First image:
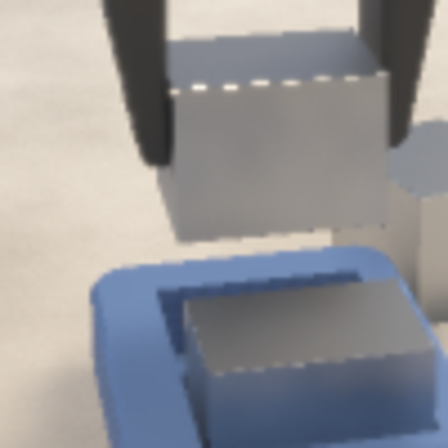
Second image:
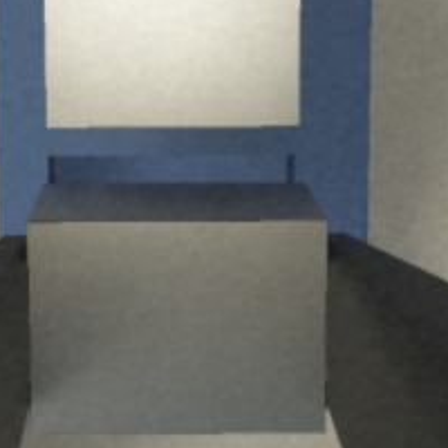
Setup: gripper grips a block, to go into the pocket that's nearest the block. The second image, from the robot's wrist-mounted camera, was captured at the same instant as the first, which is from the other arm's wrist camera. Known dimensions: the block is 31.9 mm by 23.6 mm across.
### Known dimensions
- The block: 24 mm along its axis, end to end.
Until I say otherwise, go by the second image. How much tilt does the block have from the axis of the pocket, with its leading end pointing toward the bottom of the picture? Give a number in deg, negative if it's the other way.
0
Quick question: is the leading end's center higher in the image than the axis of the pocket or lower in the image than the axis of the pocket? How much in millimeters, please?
Higher, 0.1 mm
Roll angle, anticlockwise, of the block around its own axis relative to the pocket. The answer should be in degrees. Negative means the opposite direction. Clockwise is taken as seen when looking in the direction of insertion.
0
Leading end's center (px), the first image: (269, 205)
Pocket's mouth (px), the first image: (270, 312)
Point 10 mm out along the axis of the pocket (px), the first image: (270, 255)
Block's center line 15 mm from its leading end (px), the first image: (268, 114)
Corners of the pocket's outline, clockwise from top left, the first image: (155, 290), (356, 270), (391, 336), (176, 360)
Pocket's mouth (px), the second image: (171, 246)
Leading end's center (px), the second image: (174, 276)
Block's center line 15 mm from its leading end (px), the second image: (176, 306)
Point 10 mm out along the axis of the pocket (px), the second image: (172, 262)
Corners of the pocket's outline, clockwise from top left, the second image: (48, 156), (295, 154), (293, 334), (51, 335)
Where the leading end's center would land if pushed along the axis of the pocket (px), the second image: (171, 245)
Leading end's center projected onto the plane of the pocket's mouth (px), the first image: (271, 313)
